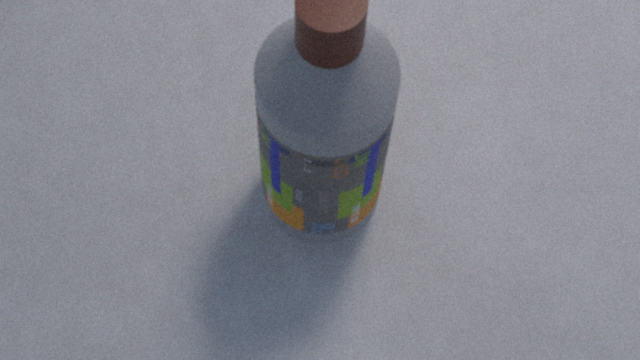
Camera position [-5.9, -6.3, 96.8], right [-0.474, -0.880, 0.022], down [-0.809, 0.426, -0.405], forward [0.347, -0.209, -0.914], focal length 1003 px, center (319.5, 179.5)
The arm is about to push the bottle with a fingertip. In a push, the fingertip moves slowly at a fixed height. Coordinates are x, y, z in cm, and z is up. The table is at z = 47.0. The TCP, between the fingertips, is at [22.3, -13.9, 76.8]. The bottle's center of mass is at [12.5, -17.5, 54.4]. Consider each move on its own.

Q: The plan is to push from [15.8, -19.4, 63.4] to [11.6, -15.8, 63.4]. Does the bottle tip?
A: Yes.

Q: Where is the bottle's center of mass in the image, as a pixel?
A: [324, 127]

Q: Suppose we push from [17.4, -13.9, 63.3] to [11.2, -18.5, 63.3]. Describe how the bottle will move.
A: It starts to tip over.
